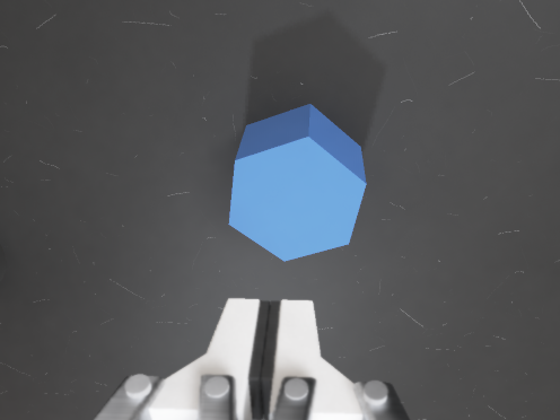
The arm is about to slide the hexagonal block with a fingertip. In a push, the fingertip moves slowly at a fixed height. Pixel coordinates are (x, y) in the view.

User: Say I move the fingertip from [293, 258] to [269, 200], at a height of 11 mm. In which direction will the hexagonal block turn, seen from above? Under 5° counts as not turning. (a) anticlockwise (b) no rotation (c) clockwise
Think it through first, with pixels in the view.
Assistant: In the view, it goes mostly up.
The center of mass is at [297, 184]. Projected to the push's height, it's at [297, 175].
The push's line passes left of the center of mass.
Pushing up, left of the center of mass, turns it clockwise.
Answer: c
